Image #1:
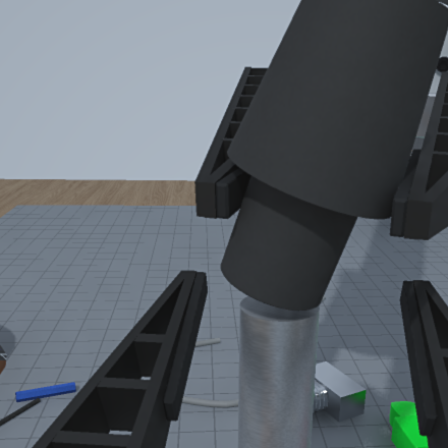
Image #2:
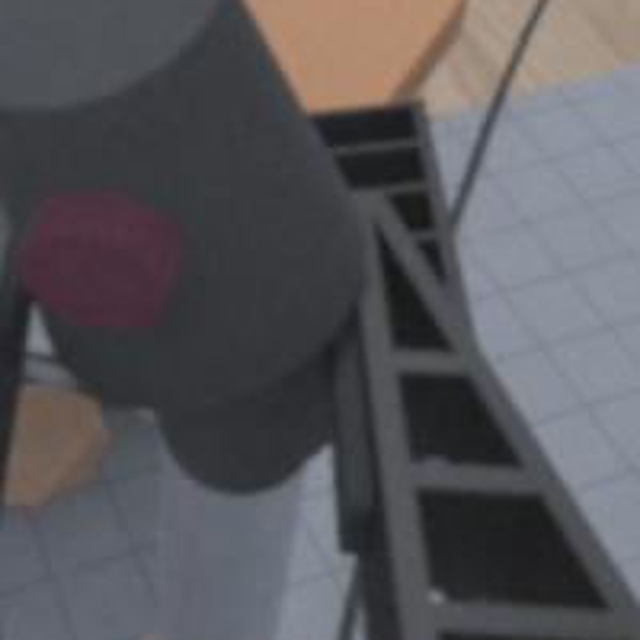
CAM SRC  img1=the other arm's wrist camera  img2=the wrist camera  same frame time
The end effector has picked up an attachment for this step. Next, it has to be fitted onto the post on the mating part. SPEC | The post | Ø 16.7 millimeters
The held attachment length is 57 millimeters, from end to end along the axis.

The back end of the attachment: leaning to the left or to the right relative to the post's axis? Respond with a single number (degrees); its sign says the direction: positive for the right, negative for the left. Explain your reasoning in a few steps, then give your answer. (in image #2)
Lower end at (255, 396)
50 mm back along its center line: (111, 69)
If it were straight, that would be at (296, 41)
The difference has a component of 181.4 px to the left
At about 11.77 px/mm, that's 181.4 / 11.77 = 15.4 mm
Its back end leans asin(15.4 / 50) = 18° that way, so its lower end points to the right
So: -18
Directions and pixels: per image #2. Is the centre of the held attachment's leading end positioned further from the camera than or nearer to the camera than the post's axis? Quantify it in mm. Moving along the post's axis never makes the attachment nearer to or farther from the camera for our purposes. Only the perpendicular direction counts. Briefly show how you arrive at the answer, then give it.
Image #2: lower end at (255, 396), post at (236, 431)
Image #1: lower end at (270, 282), post at (279, 305)
Let g be the gap along the axis, d the offset away from image #2's camera, and s the offset to the right in image #2
s ≈ 1.6 mm
In image #2 it looks 4.1 mm out along the axis: 0.58 g + 0.82 d - 0.01 s = 4.1
In image #1 it looks 4.6 mm out along the axis: 0.93 g - 0.35 d + 0.13 s = 4.6
Solving: g = 5.2 mm, d = 1.3 mm
So: further, 1.3 mm
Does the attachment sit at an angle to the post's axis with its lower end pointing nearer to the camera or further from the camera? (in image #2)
further
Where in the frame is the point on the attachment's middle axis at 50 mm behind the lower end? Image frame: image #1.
(368, 32)
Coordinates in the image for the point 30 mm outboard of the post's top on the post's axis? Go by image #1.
(285, 160)
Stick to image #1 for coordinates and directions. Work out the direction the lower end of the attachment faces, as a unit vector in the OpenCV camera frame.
[-0.33, 0.86, 0.39]
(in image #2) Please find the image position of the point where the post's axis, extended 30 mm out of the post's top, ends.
(255, 252)
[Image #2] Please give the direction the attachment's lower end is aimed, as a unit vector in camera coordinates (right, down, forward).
[0.33, 0.66, 0.68]
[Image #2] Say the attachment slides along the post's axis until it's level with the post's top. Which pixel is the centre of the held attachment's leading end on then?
(252, 423)
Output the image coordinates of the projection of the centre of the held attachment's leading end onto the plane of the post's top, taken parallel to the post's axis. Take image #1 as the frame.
(270, 306)
